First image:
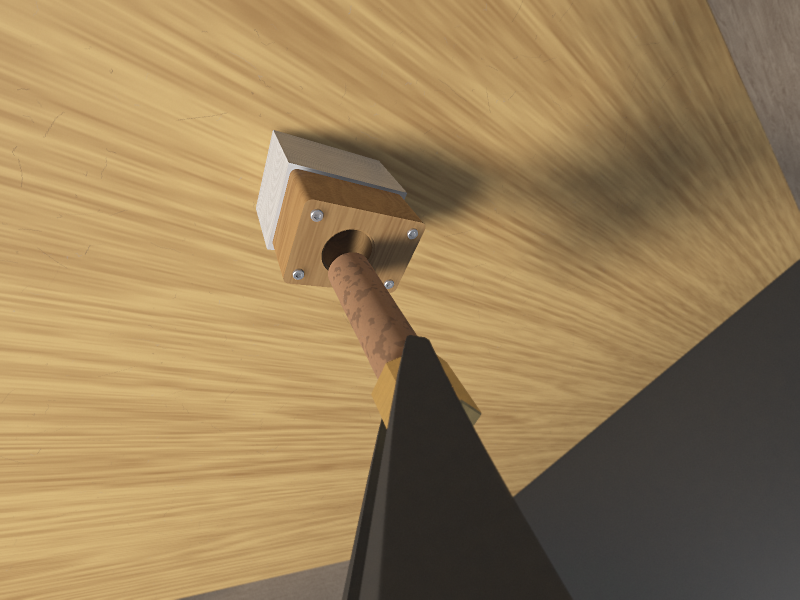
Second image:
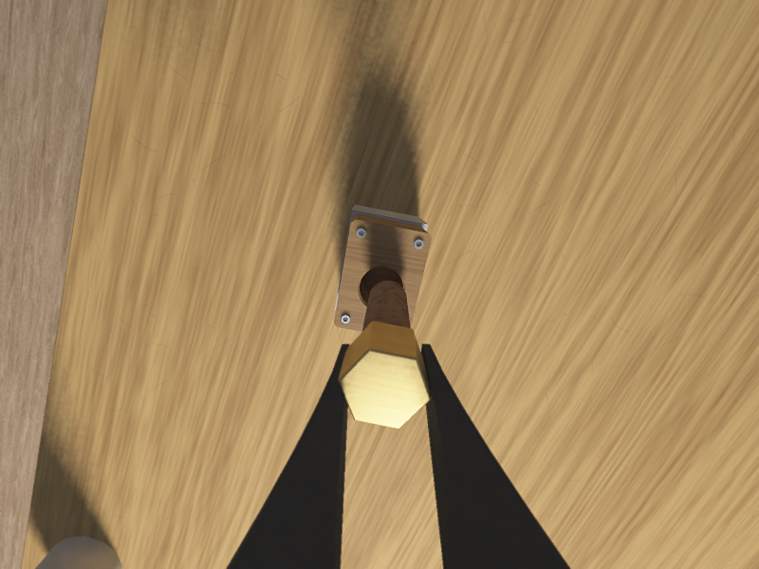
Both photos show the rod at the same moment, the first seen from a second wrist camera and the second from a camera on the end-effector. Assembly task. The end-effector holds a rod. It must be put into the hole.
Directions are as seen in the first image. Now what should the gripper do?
Swing the rod's back end 2.4° further from the camera, pivoting on its leading end. Shift the rod 3.2 mm to the right. Then guide it straight in.
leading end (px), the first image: (349, 271)
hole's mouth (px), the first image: (348, 253)
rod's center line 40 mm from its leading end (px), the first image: (386, 336)
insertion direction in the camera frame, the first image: [-0.36, -0.64, 0.68]
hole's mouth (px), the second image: (381, 288)
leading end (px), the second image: (387, 298)
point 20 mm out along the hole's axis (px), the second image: (382, 302)
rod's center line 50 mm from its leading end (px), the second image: (386, 344)
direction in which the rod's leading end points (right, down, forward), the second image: [0.05, -0.28, 0.96]
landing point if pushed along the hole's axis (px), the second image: (386, 293)
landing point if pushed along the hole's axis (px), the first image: (342, 258)
